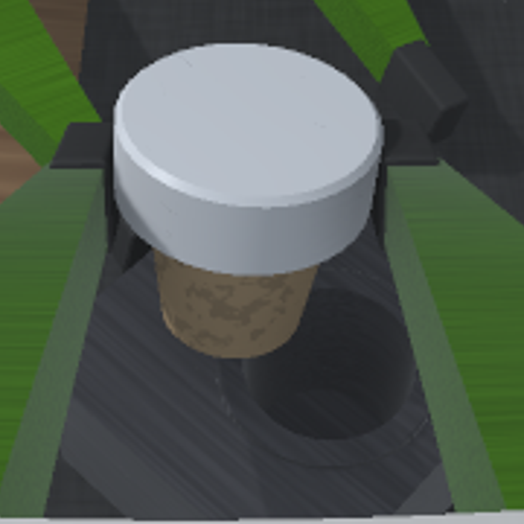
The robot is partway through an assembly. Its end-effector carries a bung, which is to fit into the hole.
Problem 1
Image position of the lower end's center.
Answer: (231, 307)

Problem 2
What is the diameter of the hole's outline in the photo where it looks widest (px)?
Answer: 173 px

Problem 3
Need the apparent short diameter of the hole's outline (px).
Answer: 151 px

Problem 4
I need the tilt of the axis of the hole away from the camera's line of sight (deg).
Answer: 28.2°

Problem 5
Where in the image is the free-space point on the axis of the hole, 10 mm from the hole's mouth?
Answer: (332, 331)

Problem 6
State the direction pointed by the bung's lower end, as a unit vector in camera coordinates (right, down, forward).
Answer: [-0.09, 0.81, 0.59]

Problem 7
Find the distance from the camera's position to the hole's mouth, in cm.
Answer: 19.8 cm

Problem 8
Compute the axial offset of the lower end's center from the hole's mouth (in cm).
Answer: 0.40 cm

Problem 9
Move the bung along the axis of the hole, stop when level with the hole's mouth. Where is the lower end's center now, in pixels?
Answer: (231, 319)

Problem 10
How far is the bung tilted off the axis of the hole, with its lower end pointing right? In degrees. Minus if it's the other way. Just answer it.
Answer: -4.3

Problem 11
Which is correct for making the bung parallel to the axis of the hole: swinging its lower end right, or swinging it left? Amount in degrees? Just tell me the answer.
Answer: Right, 4.3°

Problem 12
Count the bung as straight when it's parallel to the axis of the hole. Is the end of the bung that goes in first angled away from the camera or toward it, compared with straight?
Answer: toward

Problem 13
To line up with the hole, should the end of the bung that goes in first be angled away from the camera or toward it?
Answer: away

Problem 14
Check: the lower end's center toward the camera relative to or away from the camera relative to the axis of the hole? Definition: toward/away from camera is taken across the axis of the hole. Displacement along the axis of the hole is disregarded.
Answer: Away

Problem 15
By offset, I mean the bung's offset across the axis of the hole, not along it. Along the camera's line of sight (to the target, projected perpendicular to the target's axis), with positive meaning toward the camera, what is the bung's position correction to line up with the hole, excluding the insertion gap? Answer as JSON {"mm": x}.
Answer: {"mm": 7.5}

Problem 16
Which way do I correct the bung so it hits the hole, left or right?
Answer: right

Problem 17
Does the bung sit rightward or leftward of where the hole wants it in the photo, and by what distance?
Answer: Leftward, 16.3 mm
